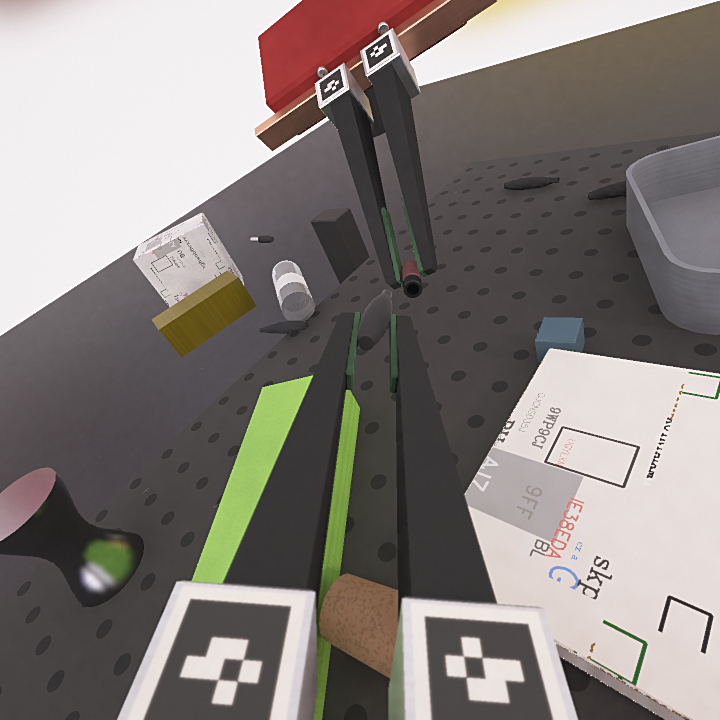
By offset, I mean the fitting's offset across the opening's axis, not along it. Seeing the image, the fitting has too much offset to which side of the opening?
The left
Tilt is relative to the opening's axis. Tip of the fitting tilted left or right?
Right
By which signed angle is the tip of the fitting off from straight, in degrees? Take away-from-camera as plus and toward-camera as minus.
+3°
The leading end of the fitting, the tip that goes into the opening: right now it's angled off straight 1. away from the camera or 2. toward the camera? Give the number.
1
